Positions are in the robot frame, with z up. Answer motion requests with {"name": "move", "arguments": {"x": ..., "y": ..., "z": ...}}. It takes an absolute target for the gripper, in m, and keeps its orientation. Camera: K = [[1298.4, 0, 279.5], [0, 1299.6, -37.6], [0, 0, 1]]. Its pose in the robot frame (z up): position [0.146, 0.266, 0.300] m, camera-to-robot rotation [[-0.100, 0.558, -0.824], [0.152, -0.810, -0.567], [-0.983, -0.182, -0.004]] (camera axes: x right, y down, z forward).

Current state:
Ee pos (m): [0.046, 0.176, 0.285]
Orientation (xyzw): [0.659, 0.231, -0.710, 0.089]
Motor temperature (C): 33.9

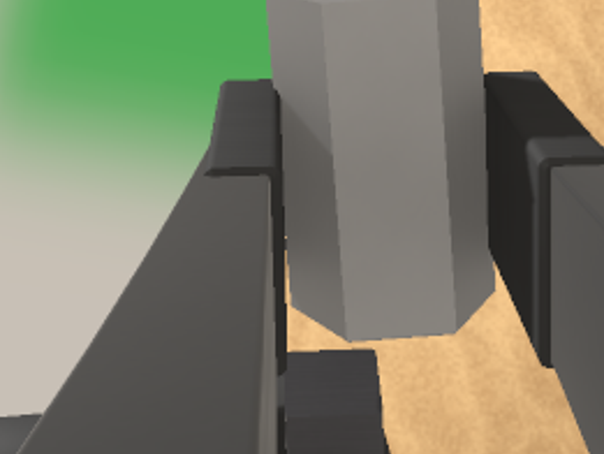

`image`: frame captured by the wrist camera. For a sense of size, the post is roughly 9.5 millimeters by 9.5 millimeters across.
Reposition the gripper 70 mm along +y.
{"name": "move", "arguments": {"x": 0.046, "y": 0.246, "z": 0.285}}

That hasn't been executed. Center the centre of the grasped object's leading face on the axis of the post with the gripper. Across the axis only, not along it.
{"name": "move", "arguments": {"x": 0.052, "y": 0.176, "z": 0.291}}
